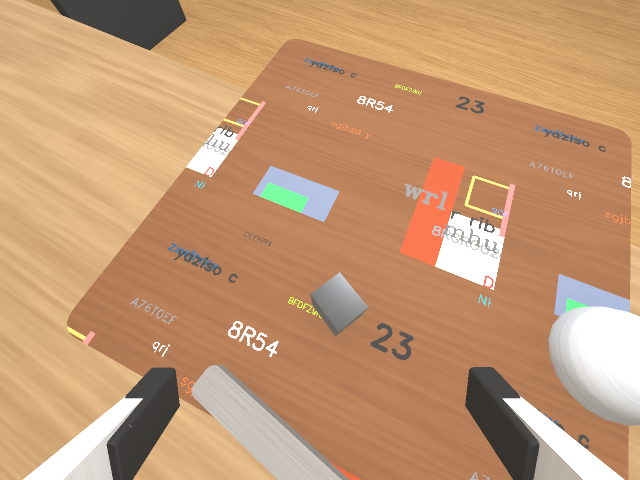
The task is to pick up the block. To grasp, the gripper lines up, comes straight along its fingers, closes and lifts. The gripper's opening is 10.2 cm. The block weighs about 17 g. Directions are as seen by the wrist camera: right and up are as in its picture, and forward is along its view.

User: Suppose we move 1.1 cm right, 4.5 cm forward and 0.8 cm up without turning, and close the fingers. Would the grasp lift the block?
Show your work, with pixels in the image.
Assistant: Open fingertips: (243, 326) and (440, 326)
Their height above the table: 4.3 cm
Way in: clear.
Between the pads: nothing. They close 0.7 cm short of it.
Answer: No
